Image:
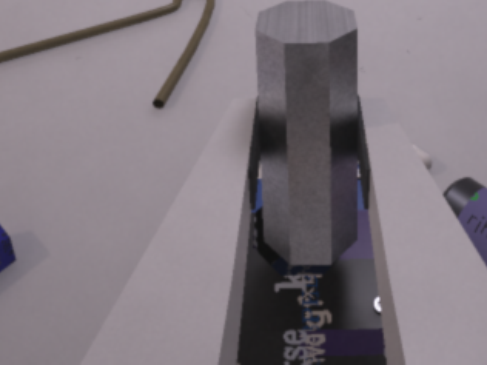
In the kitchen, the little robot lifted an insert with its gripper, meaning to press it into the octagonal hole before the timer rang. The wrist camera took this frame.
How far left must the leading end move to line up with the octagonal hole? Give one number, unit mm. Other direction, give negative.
+2.9

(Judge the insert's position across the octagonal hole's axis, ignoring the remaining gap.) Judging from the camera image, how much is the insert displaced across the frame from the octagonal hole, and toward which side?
2.9 mm toward the right

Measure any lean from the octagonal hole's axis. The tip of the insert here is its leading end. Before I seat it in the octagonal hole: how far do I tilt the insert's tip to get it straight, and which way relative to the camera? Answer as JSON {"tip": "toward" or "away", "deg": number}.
{"tip": "away", "deg": 7}

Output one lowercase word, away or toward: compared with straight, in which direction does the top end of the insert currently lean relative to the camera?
away

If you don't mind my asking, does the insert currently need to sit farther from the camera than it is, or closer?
farther

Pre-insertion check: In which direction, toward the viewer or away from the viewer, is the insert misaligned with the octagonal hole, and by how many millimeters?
Toward the viewer, 11.1 mm
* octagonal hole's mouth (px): (301, 227)
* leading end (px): (310, 224)
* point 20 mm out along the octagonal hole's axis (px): (300, 181)
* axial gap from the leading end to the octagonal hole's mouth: 14.9 mm
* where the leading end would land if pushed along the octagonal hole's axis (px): (310, 260)
